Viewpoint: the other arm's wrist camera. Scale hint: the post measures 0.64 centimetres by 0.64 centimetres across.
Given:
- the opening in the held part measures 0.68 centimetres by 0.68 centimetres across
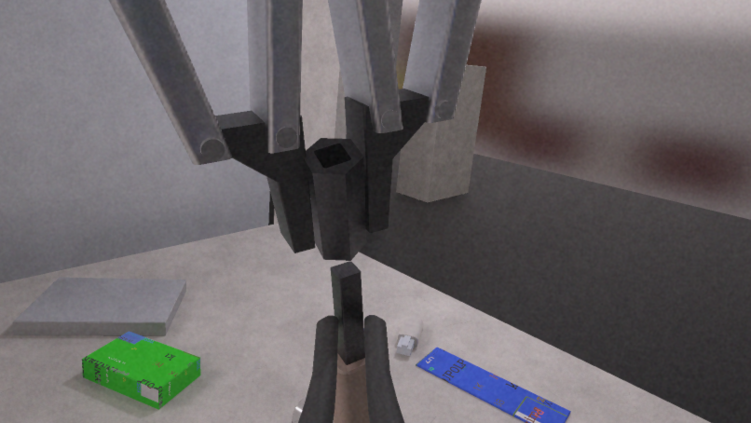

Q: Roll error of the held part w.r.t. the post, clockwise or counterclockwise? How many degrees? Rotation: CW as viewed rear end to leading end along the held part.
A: 3 deg clockwise
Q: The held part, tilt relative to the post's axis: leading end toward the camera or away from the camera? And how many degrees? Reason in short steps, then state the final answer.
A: If it were straight, the held part would be seen about 61° from end-on
It's seen about 40° from end-on
Its rear end leans 61 - 40 = 21° toward the camera, so its leading end points away from the camera
=> 21 deg away
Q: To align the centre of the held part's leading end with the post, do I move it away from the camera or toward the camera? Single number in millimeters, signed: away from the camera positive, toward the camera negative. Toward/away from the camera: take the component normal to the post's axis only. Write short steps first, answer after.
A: Leading end at [340, 242], post at [345, 269]
Gap along the axis ≈ 6.7 mm
Pushed straight on, it lands at [341, 264]
Its miss has a component of 5.7 px away from the camera
Scale that way ≈ 2.01 px/mm
Offset = 5.7 / 2.01 = 2.8 mm
=> -2.8
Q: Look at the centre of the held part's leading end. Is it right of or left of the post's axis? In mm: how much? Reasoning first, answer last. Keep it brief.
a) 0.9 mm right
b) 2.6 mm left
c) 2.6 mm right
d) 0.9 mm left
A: Leading end at [340, 242], post at [345, 269]
Gap along the axis ≈ 6.7 mm
Pushed straight on, it lands at [341, 264]
Its miss has a component of 3.4 px left
Scale that way ≈ 3.72 px/mm
Offset = 3.4 / 3.72 = 0.9 mm
=> d
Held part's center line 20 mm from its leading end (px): [335, 188]
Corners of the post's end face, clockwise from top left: [329, 267], [350, 260], [361, 271], [339, 278]
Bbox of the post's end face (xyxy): [329, 260, 361, 278]
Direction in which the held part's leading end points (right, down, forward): [0.01, 0.73, 0.68]
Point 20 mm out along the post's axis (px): [340, 201]
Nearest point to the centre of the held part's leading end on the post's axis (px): [343, 247]
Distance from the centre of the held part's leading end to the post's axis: 3.0 mm
